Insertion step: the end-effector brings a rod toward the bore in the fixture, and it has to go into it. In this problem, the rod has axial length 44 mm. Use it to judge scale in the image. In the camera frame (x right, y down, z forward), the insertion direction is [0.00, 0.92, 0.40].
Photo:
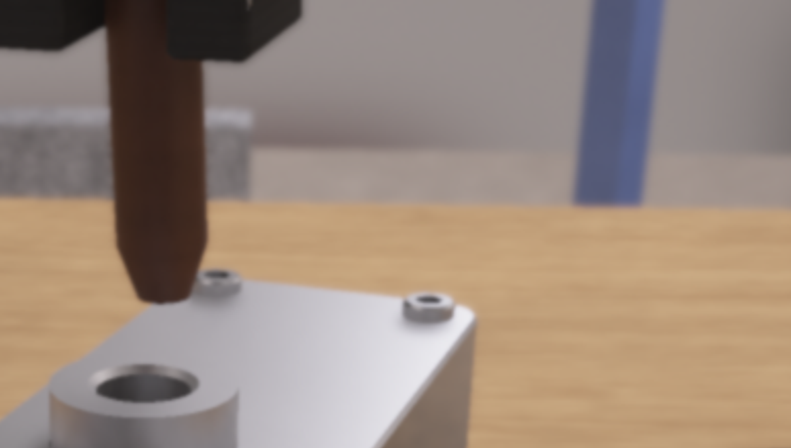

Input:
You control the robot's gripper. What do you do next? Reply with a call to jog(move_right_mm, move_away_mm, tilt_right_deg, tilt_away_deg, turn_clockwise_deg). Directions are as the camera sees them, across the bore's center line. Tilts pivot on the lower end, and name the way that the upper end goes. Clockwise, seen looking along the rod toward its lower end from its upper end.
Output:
jog(-1.8, 2.6, 2, 0, 0)
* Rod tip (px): (163, 296)
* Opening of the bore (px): (143, 383)
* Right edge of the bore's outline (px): (191, 383)
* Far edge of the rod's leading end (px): (163, 287)
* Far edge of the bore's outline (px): (144, 366)
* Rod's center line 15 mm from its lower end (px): (157, 132)
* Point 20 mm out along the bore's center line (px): (144, 173)
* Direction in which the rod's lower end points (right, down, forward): [0.05, 0.92, 0.40]
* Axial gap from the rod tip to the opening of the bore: 9.4 mm
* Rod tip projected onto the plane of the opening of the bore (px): (163, 392)
